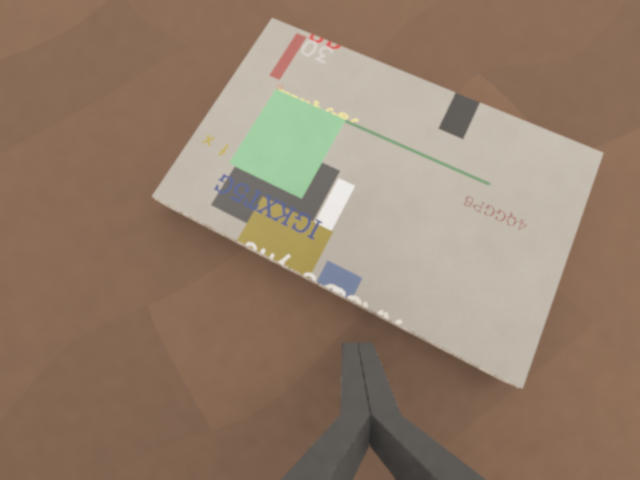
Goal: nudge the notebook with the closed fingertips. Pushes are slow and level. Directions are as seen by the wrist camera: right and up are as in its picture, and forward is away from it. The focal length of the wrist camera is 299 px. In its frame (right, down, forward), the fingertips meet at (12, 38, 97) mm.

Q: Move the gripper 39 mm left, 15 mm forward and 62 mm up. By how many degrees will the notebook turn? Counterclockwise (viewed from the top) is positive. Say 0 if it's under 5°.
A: -19

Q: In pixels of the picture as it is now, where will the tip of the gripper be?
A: (248, 174)

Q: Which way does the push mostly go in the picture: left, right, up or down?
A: up

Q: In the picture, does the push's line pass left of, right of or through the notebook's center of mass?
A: Left of it
